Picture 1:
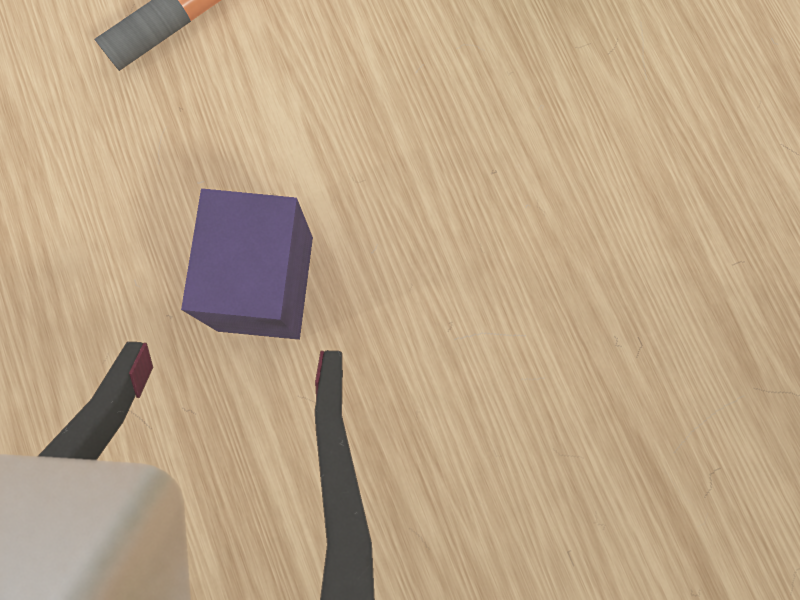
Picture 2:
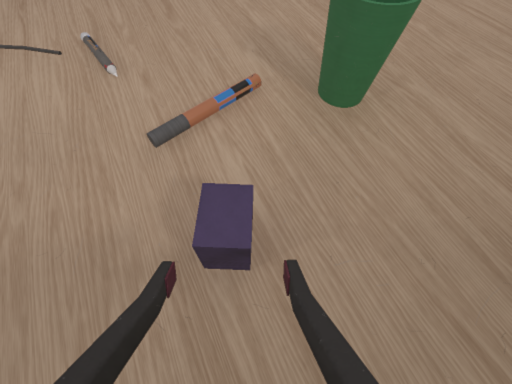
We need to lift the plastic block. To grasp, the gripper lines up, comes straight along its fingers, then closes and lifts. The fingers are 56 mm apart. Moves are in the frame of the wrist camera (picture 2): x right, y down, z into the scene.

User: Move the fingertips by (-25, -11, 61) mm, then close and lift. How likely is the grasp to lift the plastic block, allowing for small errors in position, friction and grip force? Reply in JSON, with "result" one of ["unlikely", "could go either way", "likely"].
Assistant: {"result": "unlikely"}
